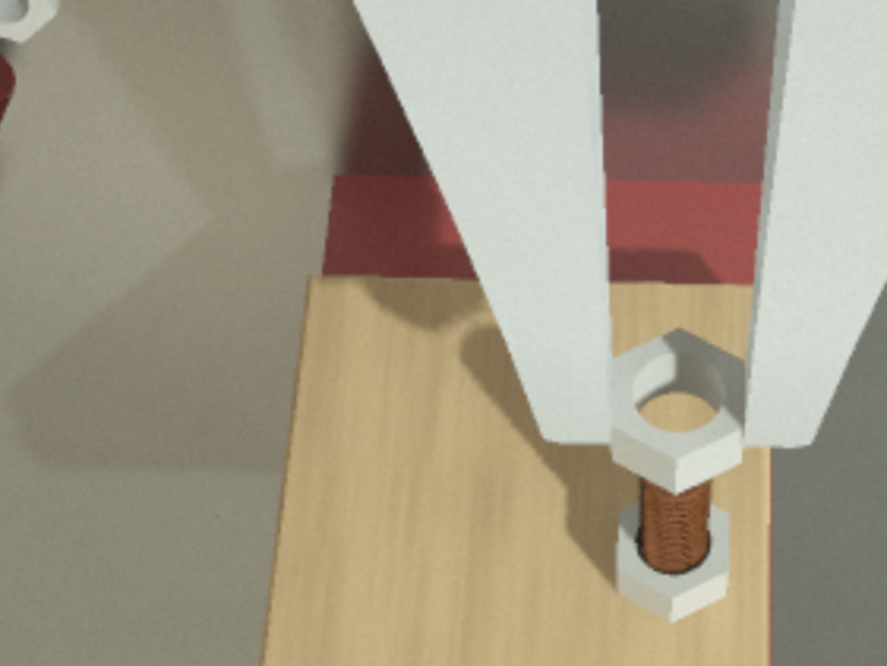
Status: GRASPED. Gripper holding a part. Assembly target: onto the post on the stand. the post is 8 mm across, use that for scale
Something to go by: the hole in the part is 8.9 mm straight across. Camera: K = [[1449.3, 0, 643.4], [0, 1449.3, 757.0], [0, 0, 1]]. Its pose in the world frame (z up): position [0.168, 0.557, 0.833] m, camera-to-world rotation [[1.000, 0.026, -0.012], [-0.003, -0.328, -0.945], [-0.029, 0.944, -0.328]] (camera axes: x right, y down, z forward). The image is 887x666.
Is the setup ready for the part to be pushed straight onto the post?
Yes. It's lined up and straight, so push it straight on.
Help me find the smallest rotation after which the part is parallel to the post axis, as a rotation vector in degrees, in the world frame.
[0, 0, 0]
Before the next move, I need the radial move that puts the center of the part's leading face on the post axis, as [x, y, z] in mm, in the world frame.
[0.0, 0.0, 0.1]
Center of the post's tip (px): [676, 466]
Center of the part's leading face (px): [677, 431]
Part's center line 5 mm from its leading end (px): [677, 403]
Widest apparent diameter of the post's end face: 73 px
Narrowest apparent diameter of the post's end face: 64 px
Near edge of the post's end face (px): [674, 498]
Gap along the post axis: 7 mm
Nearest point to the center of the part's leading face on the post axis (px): [677, 431]
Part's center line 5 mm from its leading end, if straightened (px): [678, 403]
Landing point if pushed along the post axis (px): [676, 466]
